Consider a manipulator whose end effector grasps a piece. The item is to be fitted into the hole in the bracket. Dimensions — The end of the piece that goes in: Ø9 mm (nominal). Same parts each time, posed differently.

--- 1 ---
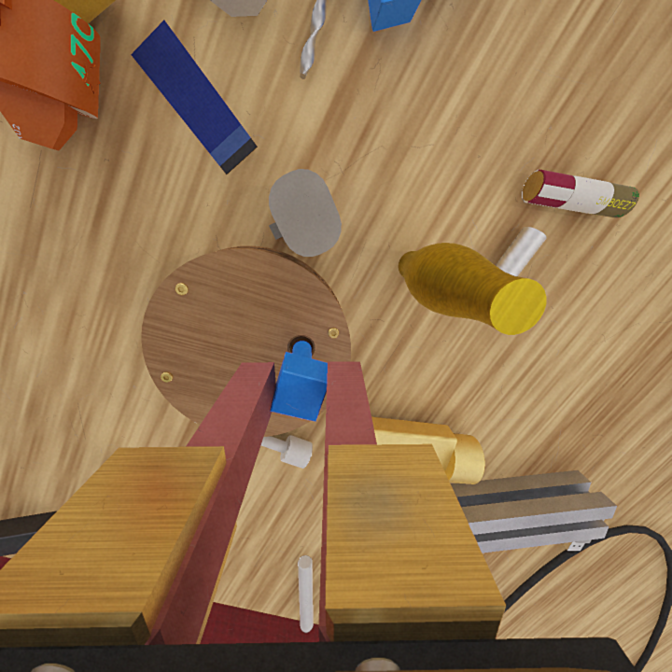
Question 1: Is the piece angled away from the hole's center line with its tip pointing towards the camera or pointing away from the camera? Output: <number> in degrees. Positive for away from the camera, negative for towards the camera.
0
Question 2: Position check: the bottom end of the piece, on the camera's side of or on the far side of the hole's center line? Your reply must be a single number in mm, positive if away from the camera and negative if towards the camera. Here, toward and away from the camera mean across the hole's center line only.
0
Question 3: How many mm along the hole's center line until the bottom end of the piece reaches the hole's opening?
0 mm

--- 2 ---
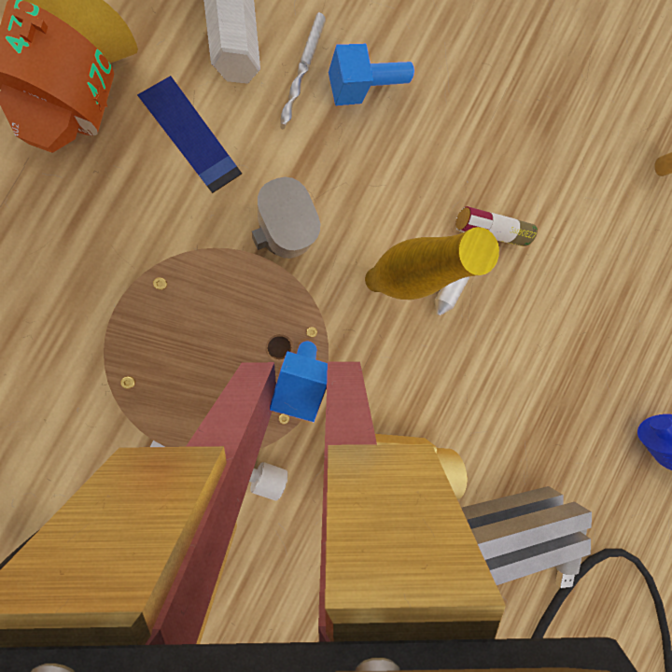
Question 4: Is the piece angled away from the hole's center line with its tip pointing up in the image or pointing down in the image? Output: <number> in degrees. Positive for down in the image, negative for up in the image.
-16
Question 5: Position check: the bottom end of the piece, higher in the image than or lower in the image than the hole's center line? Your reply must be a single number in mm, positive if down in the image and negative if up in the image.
0
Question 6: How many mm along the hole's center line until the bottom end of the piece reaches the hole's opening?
Hard to tell when looking along the axis: probably 0 to 10 mm. A look from the side would settle it.

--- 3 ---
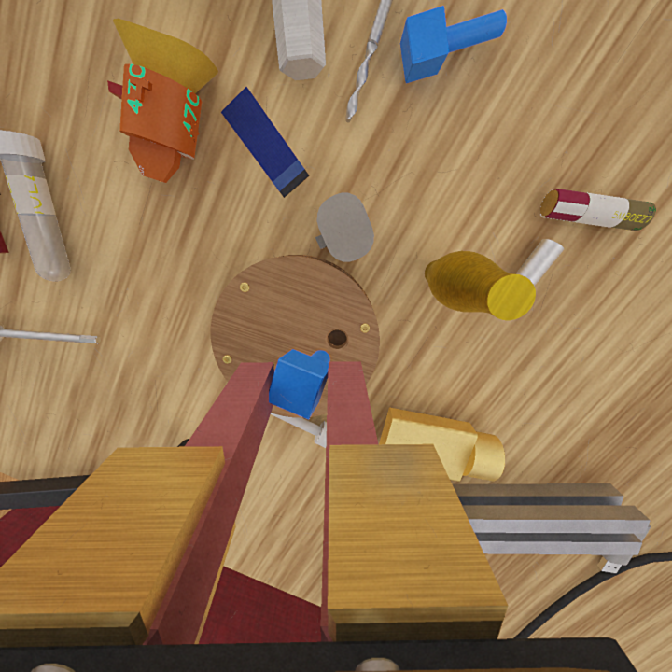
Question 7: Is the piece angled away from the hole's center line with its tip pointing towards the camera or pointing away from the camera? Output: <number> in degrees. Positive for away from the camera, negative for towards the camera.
6
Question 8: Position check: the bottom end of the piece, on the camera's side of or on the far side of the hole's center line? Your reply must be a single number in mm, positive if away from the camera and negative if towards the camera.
2
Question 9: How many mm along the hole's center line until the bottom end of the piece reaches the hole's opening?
26 mm

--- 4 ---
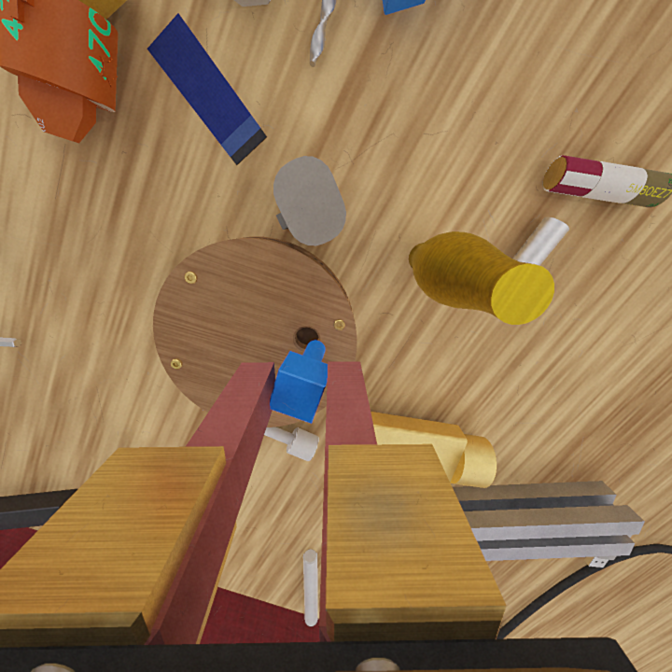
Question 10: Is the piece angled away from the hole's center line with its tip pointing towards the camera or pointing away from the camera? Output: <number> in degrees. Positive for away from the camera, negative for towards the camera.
-2
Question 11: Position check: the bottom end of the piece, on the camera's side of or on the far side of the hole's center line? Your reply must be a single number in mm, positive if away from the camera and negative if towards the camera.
3
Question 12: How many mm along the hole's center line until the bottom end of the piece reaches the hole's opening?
1 mm

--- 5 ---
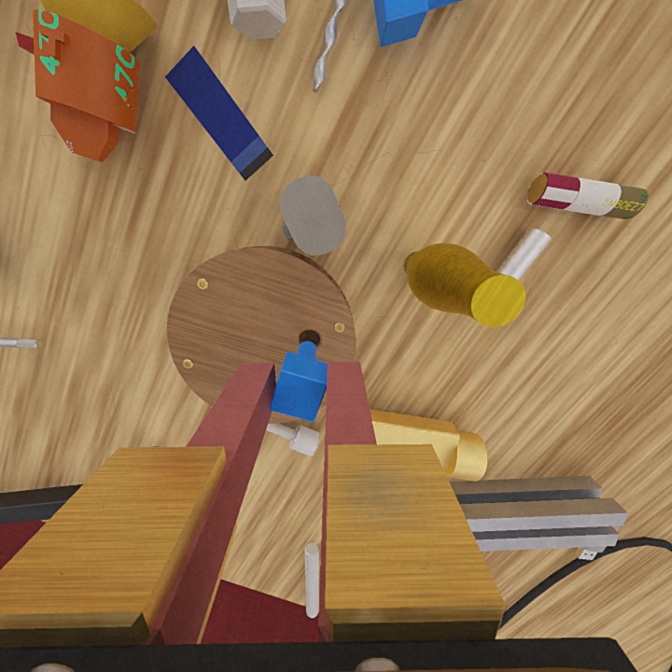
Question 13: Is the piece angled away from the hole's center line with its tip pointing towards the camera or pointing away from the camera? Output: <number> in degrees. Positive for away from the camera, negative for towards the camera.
0
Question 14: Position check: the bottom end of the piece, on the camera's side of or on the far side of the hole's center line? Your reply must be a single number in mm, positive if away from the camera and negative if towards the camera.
0
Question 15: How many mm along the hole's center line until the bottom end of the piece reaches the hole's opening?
11 mm

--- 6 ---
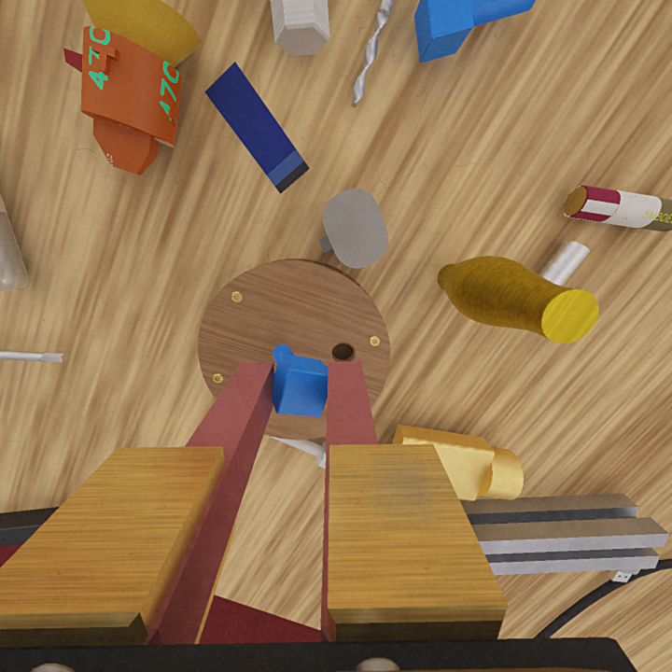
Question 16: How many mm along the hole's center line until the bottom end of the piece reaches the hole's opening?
7 mm

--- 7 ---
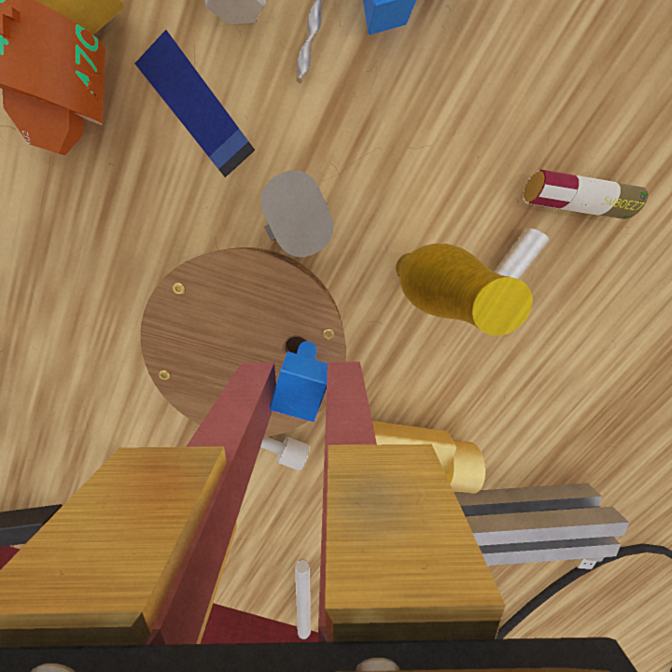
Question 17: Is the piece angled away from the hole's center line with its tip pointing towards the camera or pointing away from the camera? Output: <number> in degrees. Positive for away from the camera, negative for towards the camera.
-1
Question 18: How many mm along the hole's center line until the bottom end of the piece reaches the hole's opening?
0 mm

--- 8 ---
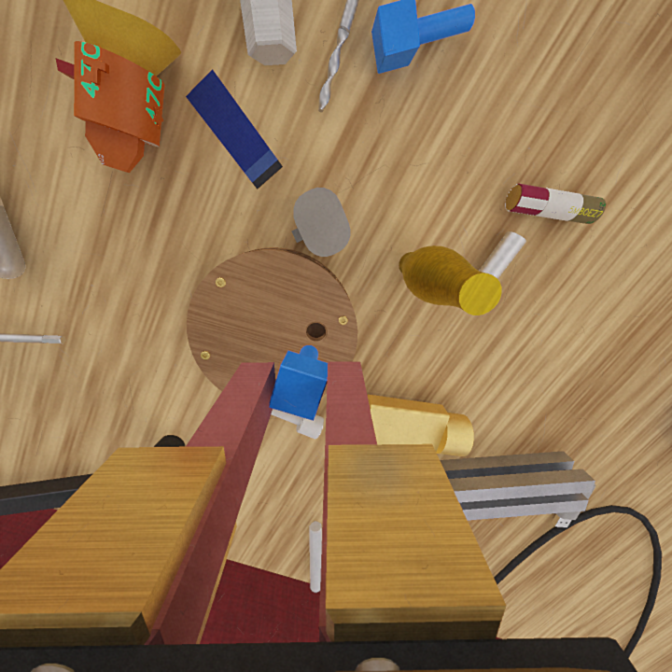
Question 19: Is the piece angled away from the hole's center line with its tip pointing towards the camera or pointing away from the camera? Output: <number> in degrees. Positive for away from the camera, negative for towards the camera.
5
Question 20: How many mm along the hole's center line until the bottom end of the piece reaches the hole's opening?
30 mm
